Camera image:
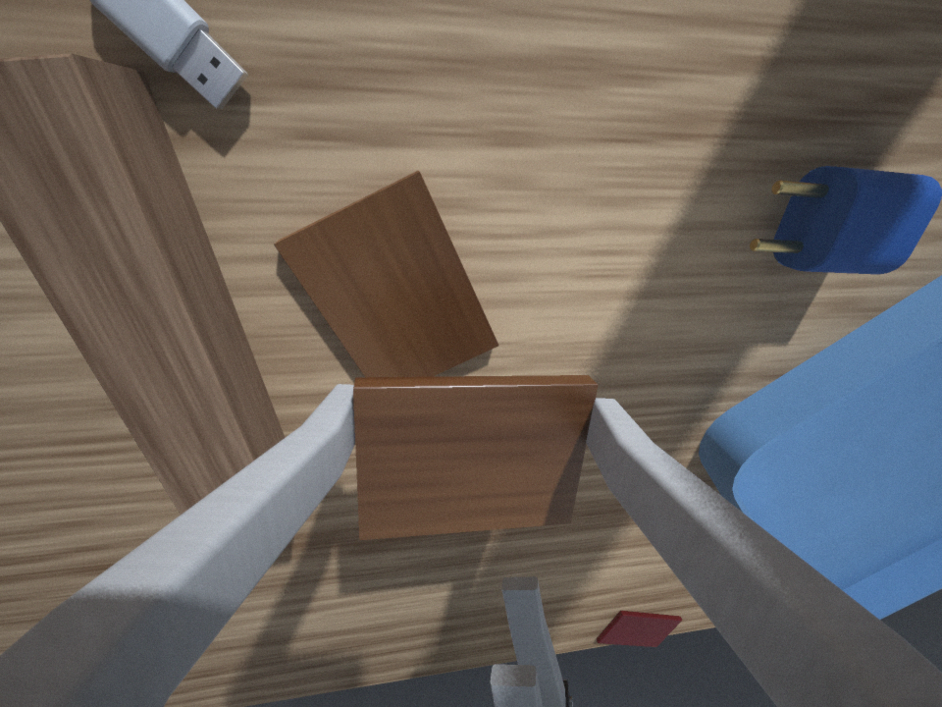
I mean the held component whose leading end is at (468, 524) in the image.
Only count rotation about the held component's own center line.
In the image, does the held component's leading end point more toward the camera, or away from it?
Away

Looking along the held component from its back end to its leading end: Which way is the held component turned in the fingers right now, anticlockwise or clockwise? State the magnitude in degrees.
9 degrees anticlockwise
